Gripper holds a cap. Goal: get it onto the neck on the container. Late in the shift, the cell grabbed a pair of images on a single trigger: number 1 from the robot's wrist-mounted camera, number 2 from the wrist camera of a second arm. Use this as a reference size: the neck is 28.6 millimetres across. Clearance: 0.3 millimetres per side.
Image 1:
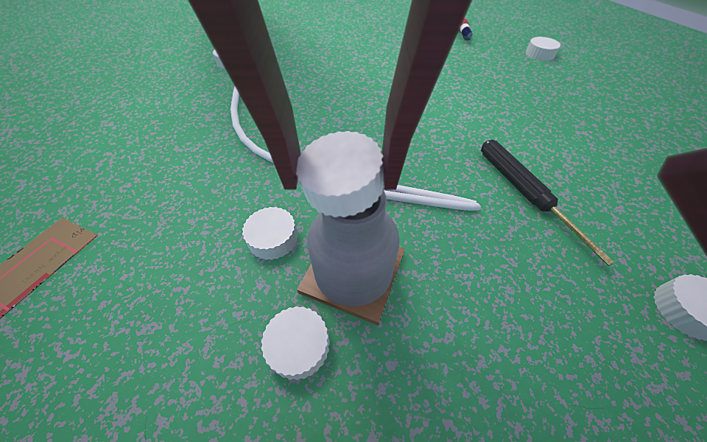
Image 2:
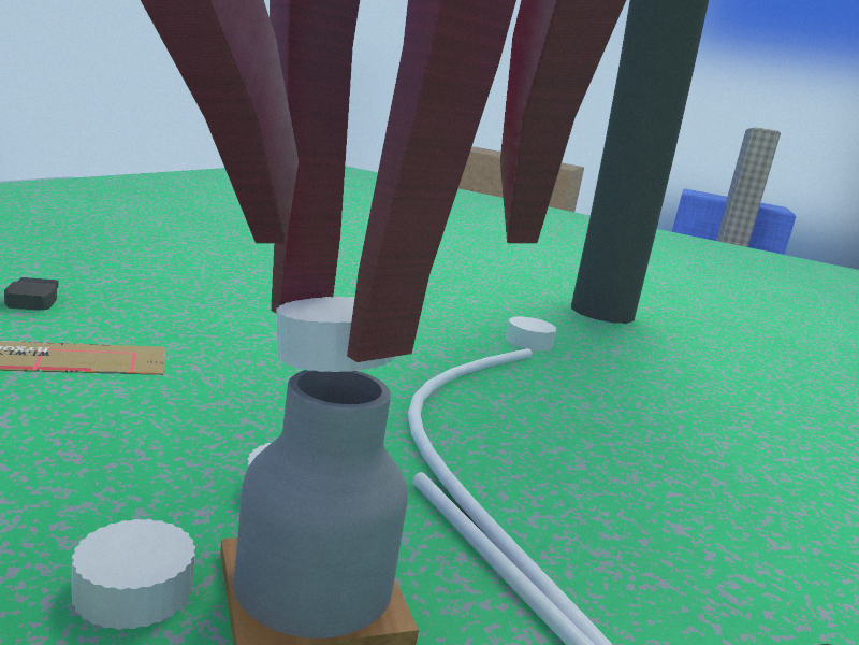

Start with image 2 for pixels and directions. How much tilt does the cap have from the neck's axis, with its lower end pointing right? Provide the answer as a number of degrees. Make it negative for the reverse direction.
8
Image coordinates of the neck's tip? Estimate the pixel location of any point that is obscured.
(340, 386)
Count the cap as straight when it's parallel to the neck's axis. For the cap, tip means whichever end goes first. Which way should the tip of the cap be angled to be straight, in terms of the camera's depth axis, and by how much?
Away from the camera, 5°
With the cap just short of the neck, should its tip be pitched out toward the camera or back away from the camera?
Back away from the camera
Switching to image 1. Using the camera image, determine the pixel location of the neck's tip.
(353, 198)
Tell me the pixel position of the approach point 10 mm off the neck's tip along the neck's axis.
(353, 181)
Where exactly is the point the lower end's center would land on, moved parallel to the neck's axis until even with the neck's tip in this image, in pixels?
(344, 196)
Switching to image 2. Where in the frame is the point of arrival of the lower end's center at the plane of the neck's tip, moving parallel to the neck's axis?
(334, 380)
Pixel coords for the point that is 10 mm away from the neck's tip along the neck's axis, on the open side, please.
(344, 352)
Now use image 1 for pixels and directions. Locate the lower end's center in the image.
(344, 183)
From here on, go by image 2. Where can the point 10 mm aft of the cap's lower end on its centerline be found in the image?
(337, 319)
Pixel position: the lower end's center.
(338, 354)
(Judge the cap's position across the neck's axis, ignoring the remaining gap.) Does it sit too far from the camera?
Yes.
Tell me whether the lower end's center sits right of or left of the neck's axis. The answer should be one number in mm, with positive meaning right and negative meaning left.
-2
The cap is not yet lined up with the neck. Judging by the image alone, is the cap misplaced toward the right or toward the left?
Toward the left
